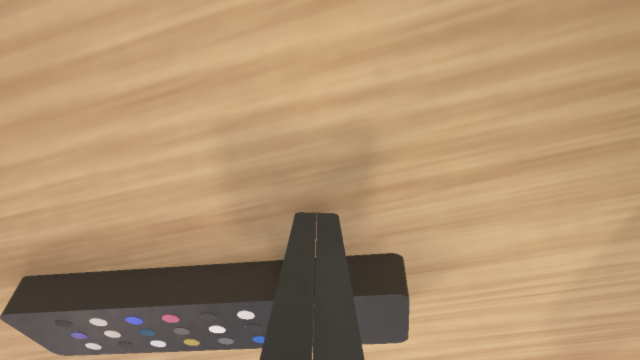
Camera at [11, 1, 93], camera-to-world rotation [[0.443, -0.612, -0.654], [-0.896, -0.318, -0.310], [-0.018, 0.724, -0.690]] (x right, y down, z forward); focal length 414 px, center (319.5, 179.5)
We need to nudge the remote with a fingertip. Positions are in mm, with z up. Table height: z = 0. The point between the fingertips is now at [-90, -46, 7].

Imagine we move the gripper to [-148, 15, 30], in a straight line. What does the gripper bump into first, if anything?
Nothing

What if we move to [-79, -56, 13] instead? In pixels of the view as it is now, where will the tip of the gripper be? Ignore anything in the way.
[358, 227]

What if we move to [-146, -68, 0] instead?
[307, 291]

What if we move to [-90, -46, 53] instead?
[312, 359]
